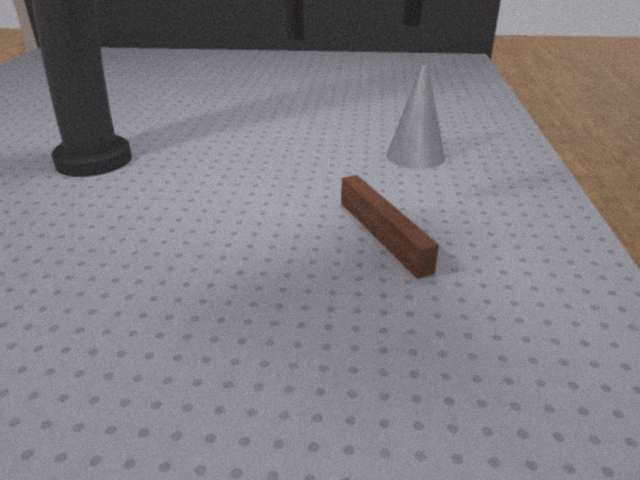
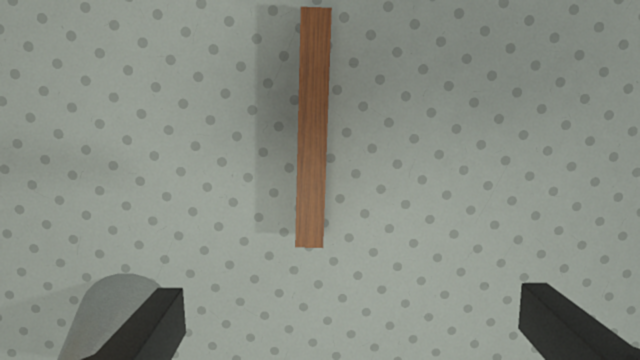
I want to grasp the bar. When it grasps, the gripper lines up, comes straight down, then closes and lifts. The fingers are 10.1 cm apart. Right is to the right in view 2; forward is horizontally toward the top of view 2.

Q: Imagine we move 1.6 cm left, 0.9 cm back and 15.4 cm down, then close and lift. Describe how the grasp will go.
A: It's held firmly, and lifts cleanly.

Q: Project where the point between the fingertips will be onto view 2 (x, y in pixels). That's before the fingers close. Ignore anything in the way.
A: (308, 209)

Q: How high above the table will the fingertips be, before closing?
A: 2.4 cm

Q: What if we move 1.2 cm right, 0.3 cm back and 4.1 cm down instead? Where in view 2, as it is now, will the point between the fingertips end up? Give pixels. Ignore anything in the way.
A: (374, 265)
